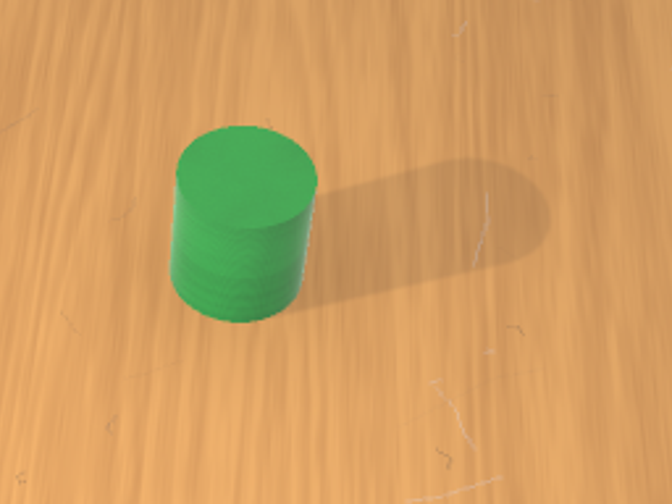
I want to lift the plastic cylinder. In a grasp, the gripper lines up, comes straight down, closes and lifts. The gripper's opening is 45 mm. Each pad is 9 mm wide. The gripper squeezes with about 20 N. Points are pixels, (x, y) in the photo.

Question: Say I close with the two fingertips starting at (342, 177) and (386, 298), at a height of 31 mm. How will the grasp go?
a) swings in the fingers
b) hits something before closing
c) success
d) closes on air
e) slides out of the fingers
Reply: d
